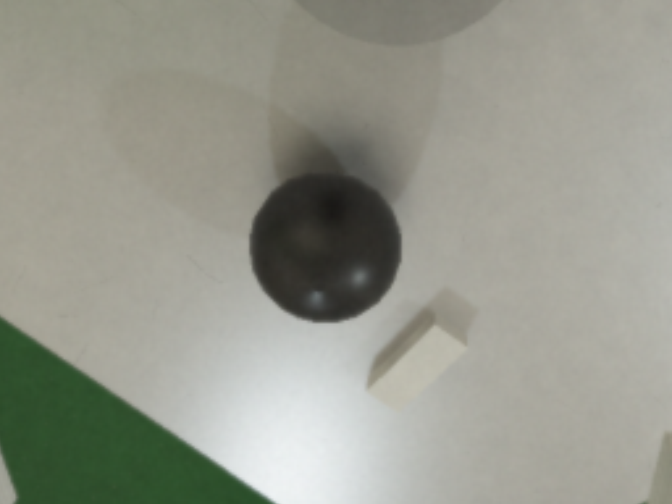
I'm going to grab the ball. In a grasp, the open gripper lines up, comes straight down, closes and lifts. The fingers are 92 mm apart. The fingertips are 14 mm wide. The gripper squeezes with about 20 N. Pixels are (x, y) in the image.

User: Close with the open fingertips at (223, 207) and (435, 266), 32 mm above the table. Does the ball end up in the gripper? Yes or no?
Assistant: Yes
